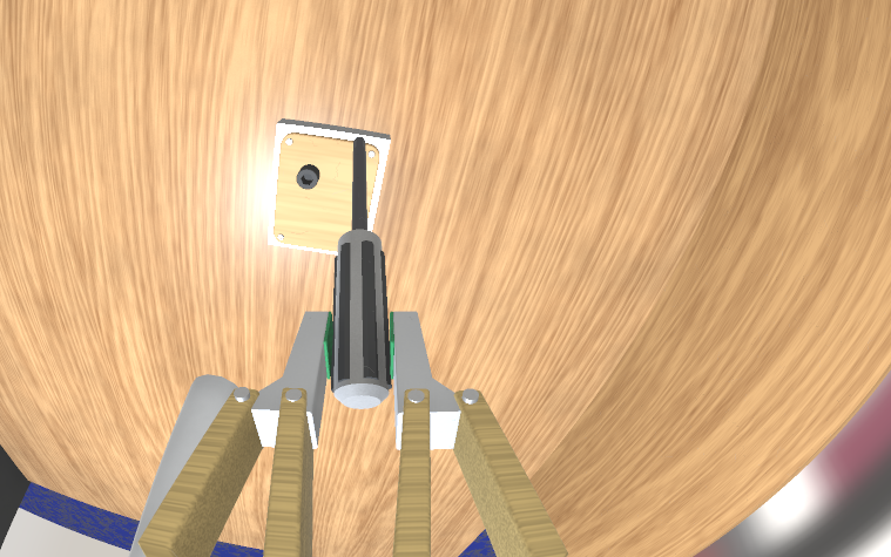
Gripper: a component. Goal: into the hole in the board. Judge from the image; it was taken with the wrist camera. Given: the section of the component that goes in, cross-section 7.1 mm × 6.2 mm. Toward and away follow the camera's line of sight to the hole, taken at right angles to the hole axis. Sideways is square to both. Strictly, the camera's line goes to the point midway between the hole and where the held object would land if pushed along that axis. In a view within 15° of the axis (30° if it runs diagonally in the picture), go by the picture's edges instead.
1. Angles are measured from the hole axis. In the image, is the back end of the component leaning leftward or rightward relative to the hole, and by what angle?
Rightward, 10°
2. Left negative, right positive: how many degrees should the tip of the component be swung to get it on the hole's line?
10°
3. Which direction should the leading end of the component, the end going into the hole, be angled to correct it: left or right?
right
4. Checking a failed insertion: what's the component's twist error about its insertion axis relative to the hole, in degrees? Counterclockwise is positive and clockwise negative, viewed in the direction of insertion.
11°
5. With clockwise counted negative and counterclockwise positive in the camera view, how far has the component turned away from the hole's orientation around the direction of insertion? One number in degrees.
+11°
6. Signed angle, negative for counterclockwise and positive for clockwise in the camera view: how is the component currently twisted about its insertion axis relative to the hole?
-11°
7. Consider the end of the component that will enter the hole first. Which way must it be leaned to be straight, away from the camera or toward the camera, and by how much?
Away from the camera, 17°
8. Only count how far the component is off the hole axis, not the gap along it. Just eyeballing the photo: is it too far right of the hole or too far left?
It's too far right.
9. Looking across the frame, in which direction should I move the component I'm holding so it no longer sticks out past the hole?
To the left.
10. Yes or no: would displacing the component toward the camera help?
No
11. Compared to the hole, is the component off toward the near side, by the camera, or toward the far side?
Toward the near side, 34.4 mm.
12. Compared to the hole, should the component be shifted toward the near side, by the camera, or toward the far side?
Toward the far side, 34.4 mm.
